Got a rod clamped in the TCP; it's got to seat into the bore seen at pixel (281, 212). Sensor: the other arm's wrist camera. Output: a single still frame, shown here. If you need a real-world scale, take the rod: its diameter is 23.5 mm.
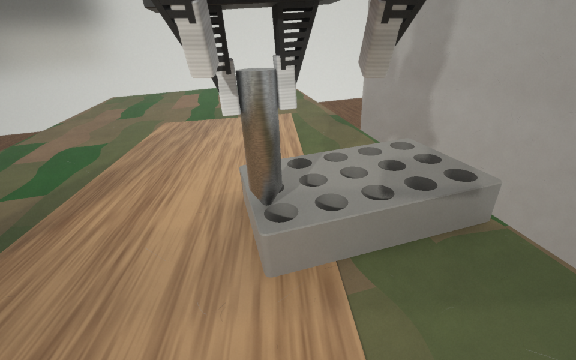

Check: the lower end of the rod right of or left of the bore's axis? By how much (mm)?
Left, 9.2 mm

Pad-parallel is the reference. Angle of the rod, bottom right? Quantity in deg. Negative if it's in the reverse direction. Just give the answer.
-1

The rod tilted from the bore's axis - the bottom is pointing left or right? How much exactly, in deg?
Left, 1°

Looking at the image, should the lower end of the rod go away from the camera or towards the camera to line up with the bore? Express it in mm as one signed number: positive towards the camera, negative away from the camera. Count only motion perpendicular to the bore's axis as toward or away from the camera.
11.0

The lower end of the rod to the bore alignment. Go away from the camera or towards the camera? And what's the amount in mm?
Towards, 11.0 mm

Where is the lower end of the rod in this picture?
(267, 203)

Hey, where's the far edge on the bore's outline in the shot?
(279, 203)

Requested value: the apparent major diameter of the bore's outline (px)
34 px

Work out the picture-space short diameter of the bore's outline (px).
19 px

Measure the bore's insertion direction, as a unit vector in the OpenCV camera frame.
[0.06, 0.88, 0.46]

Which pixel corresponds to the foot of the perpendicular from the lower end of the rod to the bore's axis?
(280, 209)

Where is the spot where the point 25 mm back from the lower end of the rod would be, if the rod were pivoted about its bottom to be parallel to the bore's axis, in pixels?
(263, 172)

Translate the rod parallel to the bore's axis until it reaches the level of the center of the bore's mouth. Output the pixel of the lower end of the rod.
(267, 205)
